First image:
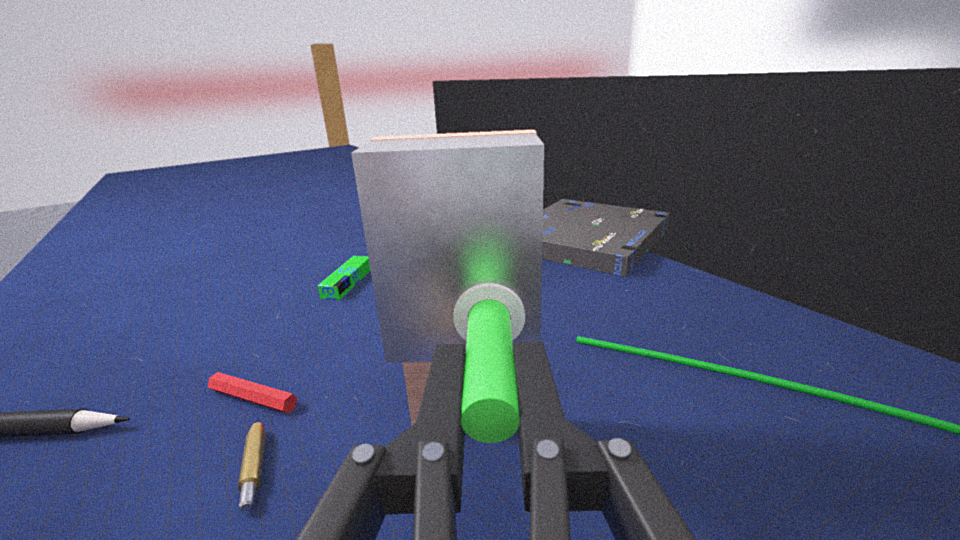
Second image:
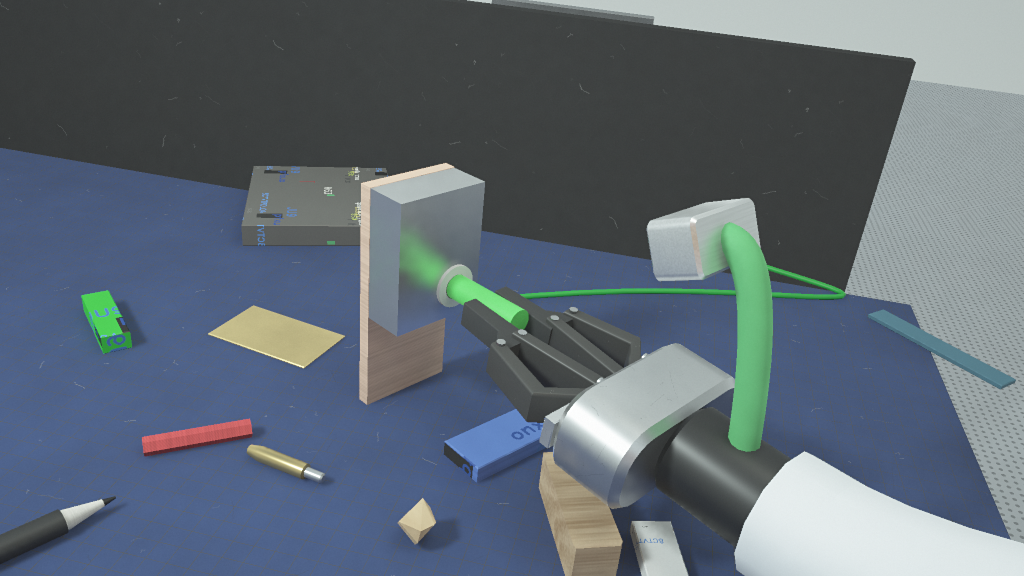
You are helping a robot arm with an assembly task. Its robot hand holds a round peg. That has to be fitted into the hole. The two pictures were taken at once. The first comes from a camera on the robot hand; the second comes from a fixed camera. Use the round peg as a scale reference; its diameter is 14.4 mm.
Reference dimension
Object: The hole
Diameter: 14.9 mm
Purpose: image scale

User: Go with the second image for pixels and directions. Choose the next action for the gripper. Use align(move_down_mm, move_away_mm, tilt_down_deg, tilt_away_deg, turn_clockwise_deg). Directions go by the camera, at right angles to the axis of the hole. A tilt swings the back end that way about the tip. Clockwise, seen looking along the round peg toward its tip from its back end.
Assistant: align(0.2, 0.1, 0, 0, 0)

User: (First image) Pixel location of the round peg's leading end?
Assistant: (489, 317)

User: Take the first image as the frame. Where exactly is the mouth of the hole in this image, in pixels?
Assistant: (489, 318)

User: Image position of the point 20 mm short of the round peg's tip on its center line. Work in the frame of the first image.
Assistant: (489, 351)

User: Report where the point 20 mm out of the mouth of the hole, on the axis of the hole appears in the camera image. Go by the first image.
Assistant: (489, 351)

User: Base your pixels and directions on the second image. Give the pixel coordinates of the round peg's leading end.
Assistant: (456, 286)

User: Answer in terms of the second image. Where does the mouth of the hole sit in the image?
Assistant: (456, 286)

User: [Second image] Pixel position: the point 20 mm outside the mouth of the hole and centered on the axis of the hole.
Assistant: (480, 300)

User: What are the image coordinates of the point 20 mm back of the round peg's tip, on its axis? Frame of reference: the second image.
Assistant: (481, 300)

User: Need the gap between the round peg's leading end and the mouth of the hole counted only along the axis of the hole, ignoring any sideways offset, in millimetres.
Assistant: 0

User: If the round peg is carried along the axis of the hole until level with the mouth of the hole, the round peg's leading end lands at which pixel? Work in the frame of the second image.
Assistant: (456, 286)

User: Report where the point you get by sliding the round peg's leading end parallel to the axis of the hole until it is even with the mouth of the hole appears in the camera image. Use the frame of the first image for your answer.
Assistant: (489, 317)
